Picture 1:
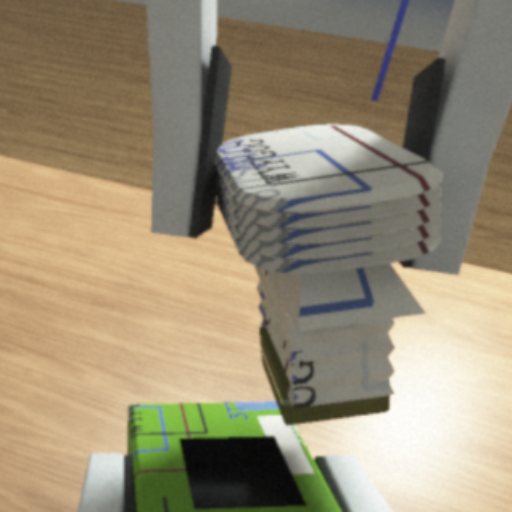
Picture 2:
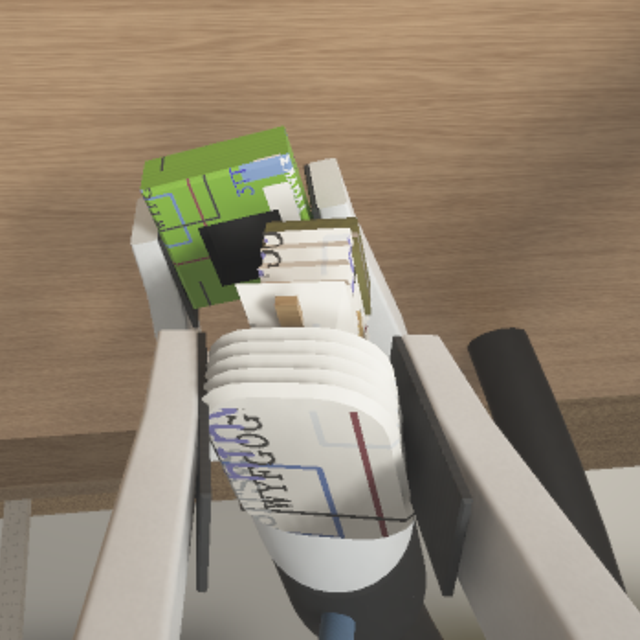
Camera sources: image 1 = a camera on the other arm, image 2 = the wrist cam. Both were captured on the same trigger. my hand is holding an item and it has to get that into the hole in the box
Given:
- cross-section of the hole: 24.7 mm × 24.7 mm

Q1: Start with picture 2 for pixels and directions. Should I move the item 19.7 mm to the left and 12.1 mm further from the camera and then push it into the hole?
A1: Not yet. Tilt the item's rear end 9° to the right and 5° nearer to the camera, pivoting on its tip. Twist it 3° anticlockwise, as seen from its rear end. Then make that move, and slide it straight in.

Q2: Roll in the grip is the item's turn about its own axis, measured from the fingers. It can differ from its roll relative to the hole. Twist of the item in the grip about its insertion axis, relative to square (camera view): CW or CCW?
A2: CCW

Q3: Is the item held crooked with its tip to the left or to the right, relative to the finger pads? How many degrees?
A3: 10° right
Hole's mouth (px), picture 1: (238, 469)
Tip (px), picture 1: (321, 389)
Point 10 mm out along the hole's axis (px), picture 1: (241, 432)
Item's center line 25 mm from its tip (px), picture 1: (316, 299)
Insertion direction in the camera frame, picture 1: [-0.02, 0.96, 0.28]
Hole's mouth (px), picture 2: (249, 249)
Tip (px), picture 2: (318, 249)
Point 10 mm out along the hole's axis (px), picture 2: (250, 273)
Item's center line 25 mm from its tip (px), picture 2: (315, 328)
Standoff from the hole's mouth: 15.8 mm
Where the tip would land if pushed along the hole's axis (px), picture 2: (312, 211)
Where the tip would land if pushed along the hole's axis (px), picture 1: (314, 444)

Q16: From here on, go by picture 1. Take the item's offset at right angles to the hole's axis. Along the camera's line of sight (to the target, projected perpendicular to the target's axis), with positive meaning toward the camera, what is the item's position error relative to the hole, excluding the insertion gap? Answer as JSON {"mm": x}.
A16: {"mm": -15.4}

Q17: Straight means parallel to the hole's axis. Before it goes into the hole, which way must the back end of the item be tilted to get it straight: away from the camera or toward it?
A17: The back end must be tilted 7° away from the camera.

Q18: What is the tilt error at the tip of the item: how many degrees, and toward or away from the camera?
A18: 7° away from the camera

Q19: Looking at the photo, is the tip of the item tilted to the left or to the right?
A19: To the right.

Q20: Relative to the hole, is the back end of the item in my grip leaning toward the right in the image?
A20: No
